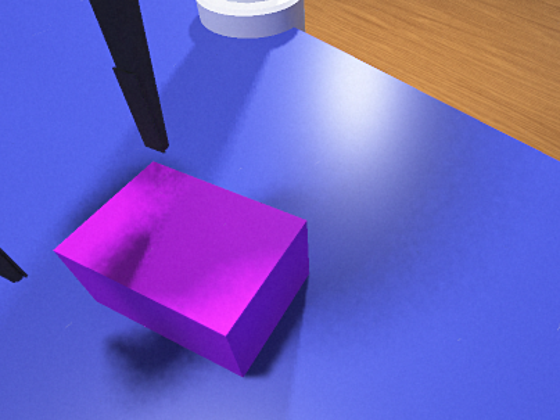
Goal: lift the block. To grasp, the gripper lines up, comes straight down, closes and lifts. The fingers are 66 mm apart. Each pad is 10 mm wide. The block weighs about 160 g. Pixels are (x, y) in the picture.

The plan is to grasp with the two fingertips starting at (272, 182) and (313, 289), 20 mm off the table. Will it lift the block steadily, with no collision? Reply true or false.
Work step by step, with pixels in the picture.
Way in: clear.
The fingers overlap it by 18 mm from their tips.
They meet a corner or a slope.
That's too steep for friction to hold.
Answer: false
